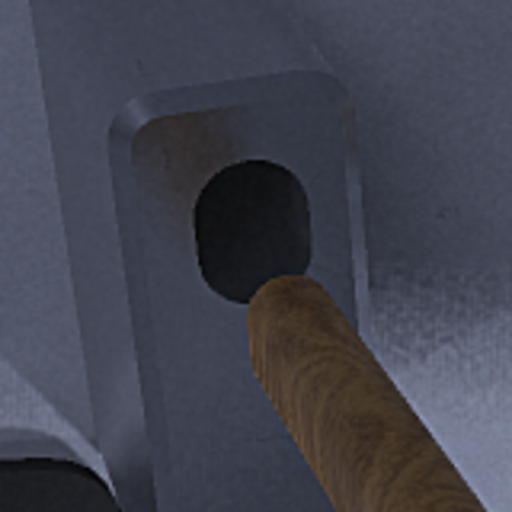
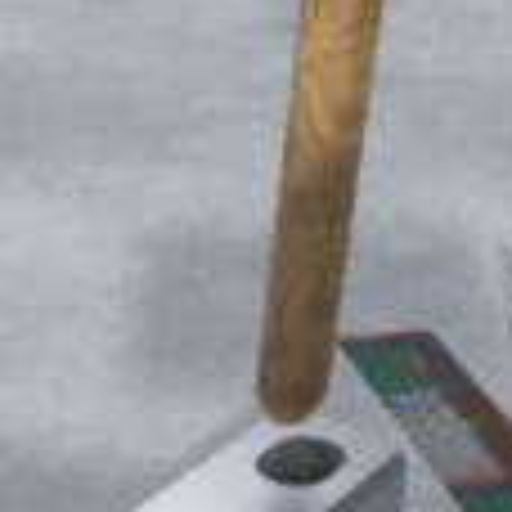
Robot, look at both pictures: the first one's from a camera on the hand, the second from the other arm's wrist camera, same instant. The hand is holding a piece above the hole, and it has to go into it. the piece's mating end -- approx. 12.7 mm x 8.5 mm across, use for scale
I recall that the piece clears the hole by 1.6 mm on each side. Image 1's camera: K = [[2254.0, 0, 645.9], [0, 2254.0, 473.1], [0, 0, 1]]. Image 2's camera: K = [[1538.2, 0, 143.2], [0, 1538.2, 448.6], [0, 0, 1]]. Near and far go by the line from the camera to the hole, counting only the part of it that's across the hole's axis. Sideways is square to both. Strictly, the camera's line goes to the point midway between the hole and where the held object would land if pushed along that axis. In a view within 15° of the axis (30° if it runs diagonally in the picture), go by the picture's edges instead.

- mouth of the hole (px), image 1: (253, 233)
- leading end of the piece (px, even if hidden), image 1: (282, 320)
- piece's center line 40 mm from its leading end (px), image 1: (395, 491)
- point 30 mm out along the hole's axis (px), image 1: (332, 367)
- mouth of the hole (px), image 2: (301, 460)
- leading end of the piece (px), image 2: (288, 416)
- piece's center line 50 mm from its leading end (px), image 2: (334, 66)
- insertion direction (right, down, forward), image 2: [-0.03, 0.87, 0.50]
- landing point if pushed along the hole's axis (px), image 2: (283, 474)
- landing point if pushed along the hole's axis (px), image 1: (258, 279)
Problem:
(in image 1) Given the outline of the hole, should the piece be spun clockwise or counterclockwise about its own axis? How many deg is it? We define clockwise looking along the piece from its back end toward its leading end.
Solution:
0°
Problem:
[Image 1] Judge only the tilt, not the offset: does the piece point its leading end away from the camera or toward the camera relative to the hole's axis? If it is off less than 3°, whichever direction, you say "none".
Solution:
away
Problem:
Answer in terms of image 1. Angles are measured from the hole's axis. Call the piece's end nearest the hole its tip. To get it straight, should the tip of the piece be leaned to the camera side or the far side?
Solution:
Lean it 5° to the camera side.
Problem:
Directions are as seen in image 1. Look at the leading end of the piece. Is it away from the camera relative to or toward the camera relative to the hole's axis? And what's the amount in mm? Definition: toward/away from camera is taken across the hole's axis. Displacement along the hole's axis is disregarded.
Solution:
away, 5 mm
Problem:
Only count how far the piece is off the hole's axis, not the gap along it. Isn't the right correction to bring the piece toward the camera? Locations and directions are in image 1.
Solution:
Yes
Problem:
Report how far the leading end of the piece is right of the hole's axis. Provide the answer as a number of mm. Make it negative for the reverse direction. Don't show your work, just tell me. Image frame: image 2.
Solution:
-2
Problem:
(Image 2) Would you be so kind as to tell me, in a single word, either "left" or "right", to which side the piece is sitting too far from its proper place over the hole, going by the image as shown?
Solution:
left
